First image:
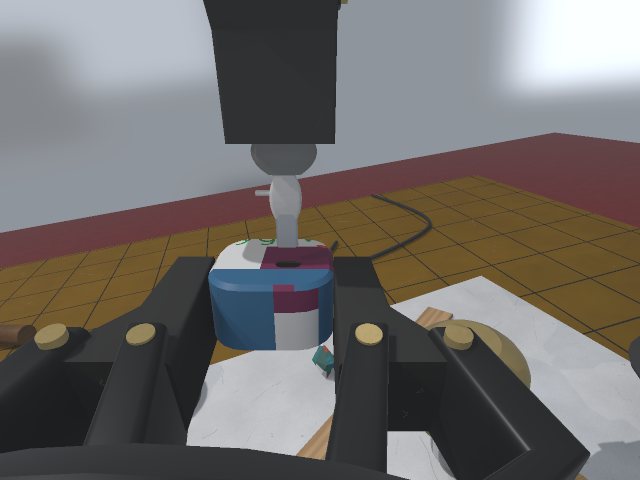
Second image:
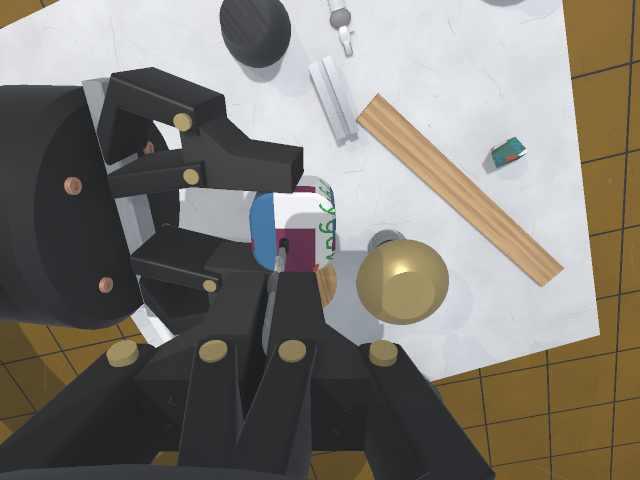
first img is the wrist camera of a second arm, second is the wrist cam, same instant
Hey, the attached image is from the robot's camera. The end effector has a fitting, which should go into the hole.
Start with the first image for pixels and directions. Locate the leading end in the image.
(287, 246)

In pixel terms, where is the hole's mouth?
(288, 264)

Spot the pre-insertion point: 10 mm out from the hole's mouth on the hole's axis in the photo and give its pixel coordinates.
(286, 223)

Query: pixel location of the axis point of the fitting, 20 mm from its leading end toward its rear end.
(283, 155)

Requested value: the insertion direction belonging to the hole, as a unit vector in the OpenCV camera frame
[0.00, 0.92, 0.39]

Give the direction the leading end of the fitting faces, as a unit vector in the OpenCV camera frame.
[0.00, 0.92, 0.39]

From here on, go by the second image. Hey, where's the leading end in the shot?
(282, 253)

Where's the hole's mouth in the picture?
(284, 246)

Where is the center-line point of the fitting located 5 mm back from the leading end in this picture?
(281, 262)

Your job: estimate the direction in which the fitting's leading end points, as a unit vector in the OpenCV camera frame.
[0.00, -0.48, 0.88]

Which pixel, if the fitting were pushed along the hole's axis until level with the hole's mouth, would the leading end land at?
(284, 246)

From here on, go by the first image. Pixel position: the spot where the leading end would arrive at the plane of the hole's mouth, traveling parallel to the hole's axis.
(288, 264)

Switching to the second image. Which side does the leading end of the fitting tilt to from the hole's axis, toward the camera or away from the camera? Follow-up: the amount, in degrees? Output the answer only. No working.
0°

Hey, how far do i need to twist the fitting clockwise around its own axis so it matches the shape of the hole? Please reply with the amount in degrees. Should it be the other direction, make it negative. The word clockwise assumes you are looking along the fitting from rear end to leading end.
0
